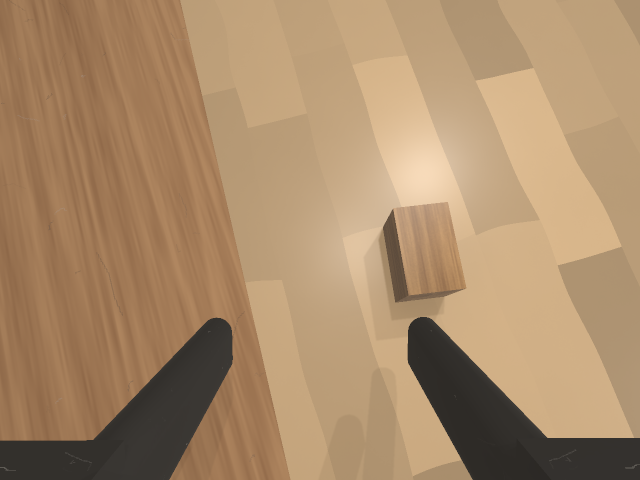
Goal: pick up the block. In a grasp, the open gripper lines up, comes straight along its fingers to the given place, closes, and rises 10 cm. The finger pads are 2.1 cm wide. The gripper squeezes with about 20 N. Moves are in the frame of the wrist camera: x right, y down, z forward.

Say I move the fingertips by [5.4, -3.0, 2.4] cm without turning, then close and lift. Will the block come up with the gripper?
No.

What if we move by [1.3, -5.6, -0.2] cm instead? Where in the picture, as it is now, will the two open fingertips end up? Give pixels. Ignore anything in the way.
[266, 194] and [443, 193]

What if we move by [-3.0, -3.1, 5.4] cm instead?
[198, 255] and [325, 255]

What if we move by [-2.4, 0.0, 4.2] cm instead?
[201, 321] and [337, 321]

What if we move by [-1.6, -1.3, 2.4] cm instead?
[208, 300] and [357, 299]
